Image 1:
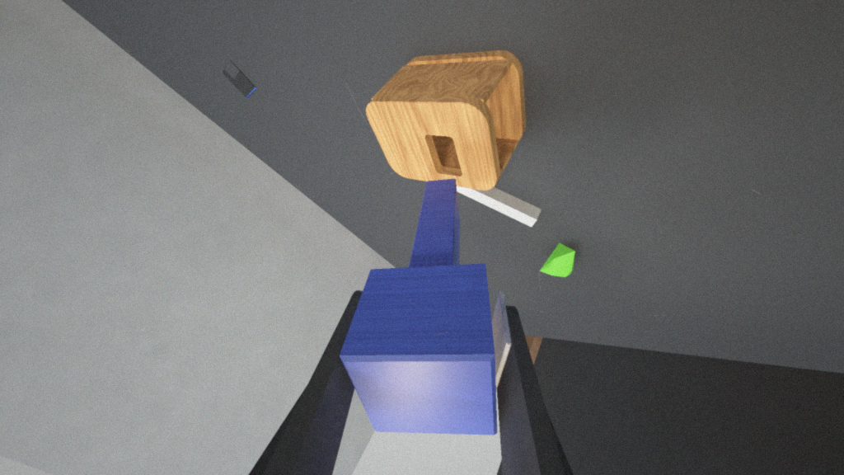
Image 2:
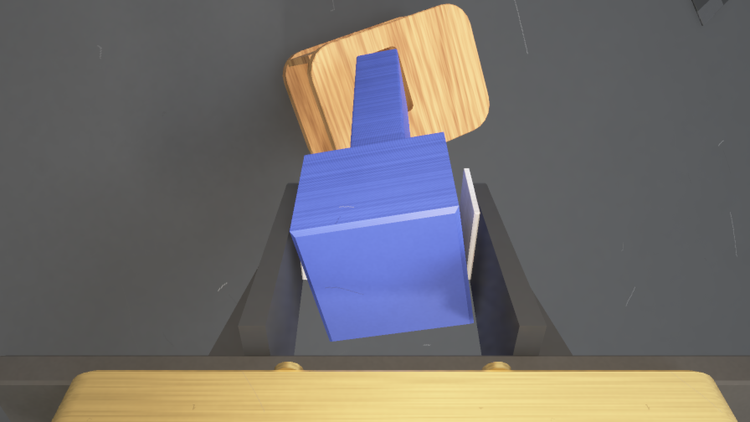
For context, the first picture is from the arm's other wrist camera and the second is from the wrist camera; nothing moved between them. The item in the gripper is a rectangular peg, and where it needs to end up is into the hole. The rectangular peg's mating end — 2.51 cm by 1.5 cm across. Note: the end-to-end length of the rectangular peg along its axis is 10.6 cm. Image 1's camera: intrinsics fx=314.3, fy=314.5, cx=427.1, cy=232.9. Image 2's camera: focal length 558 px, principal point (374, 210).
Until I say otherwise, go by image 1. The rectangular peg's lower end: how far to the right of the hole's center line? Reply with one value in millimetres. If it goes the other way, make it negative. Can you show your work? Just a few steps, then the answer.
Tip at (443, 201), hole at (443, 156)
Gap along the axis ≈ 28.9 mm
Pushed straight in, it lands at (466, 165)
Its miss has a component of 23.5 px to the right
Scale that way ≈ 1.74 px/mm
Offset = 23.5 / 1.74 = 13.5 mm
So: +13.5

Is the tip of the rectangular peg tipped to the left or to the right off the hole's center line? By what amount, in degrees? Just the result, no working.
left, 11°

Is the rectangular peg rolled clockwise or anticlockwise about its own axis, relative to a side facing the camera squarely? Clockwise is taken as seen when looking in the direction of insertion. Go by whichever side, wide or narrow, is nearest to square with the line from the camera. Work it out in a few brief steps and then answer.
Across its tip, its midline runs from (431, 202) to (456, 199)
Square to the camera, that would run from (431, 199) to (456, 202)
So it's rolled about 11° anticlockwise
So: anticlockwise

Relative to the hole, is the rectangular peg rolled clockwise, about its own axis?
yes

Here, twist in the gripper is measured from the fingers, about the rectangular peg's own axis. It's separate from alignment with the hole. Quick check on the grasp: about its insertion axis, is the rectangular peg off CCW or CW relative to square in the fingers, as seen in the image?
CCW

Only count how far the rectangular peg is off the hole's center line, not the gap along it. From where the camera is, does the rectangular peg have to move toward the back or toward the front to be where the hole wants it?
back

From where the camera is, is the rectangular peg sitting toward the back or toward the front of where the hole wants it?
front

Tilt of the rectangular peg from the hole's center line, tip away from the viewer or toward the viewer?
away

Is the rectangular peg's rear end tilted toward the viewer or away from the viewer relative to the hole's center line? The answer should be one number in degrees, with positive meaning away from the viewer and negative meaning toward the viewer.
-31
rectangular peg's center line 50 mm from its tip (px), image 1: (438, 260)
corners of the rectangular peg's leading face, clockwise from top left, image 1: (428, 181), (454, 179), (458, 219), (433, 220)
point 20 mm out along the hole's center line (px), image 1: (427, 179)
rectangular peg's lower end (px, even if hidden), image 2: (382, 83)
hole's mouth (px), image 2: (386, 84)
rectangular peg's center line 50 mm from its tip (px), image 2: (384, 153)
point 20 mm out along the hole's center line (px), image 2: (407, 83)
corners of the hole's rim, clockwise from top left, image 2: (357, 58), (395, 44), (414, 109), (378, 123)
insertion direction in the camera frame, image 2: [-0.38, -0.19, 0.91]
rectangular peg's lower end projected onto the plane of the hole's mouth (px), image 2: (355, 85)

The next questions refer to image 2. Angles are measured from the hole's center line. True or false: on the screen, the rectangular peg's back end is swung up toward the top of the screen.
False

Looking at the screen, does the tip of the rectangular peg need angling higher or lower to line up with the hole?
Lower
